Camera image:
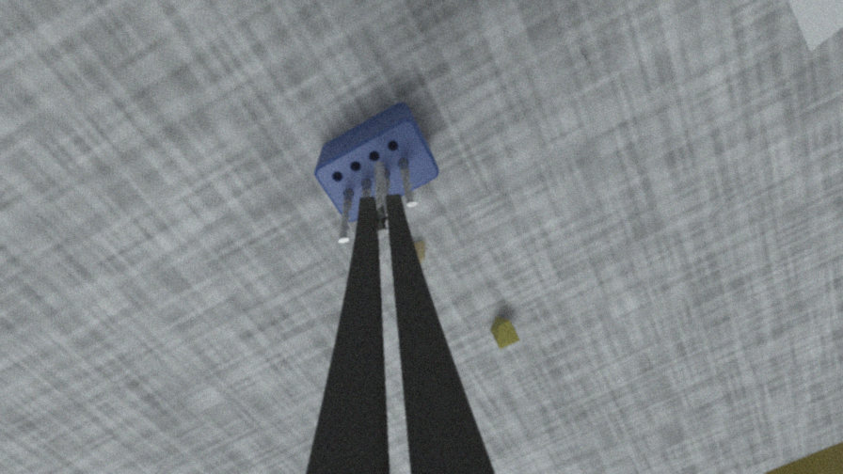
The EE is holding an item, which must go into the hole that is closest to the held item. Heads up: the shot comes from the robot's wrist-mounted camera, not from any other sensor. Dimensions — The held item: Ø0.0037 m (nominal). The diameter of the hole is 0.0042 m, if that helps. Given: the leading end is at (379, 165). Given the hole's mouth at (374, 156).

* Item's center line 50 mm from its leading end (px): (382, 217)
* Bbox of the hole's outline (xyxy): [369, 151, 379, 161]
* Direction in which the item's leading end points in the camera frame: [-0.10, -0.44, 0.89]
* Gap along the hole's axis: 15.9 mm
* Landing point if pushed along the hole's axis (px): (378, 153)
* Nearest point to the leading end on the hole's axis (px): (374, 168)
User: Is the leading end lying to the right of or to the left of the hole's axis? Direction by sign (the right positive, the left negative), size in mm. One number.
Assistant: +1.8
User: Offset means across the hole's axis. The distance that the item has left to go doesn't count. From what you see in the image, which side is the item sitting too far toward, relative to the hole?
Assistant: The right
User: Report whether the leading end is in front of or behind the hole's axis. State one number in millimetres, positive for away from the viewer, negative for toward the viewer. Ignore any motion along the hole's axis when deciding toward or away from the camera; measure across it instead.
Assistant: -1.0
